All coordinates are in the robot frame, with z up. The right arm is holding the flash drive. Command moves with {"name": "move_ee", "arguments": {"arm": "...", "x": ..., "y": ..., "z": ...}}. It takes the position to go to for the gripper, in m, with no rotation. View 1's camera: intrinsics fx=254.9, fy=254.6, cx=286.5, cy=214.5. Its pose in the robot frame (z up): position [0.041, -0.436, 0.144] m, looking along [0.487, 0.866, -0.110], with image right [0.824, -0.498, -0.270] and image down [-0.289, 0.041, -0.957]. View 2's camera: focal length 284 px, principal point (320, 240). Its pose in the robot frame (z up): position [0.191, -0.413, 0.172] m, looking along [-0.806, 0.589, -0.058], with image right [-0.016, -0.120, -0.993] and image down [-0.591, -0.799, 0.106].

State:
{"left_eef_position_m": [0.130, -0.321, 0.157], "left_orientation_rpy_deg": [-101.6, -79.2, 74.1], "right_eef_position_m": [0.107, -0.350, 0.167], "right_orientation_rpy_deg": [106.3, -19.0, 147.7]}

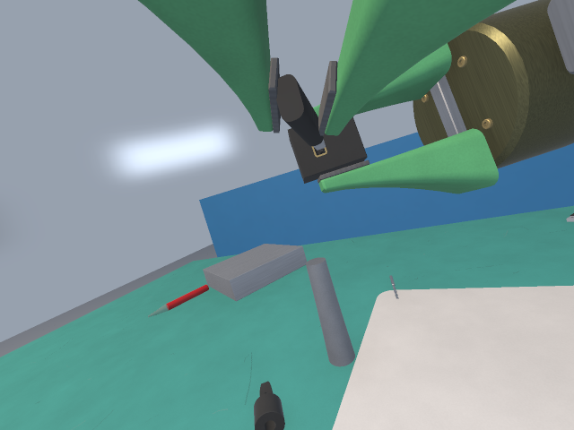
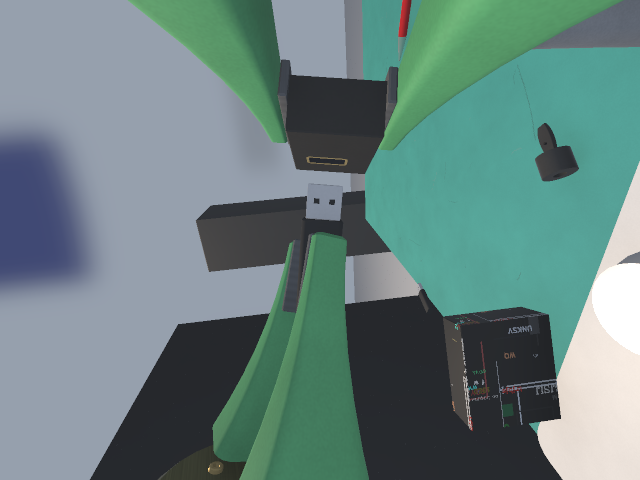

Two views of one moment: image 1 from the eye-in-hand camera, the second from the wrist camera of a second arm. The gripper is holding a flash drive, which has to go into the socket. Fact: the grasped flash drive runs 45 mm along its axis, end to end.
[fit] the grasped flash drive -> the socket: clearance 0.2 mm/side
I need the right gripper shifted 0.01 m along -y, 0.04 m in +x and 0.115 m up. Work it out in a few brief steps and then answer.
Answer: Now at [0.107, -0.350, 0.167]
Move by [0.040, -0.010, 0.115]
x: 0.107 + 0.040 = 0.147
y: -0.350 - 0.010 = -0.360
z: 0.167 + 0.115 = 0.282
Answer: {"name": "move_ee", "arguments": {"arm": "right", "x": 0.147, "y": -0.360, "z": 0.282}}
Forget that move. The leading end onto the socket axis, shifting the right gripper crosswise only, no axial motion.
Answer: {"name": "move_ee", "arguments": {"arm": "right", "x": 0.107, "y": -0.350, "z": 0.167}}
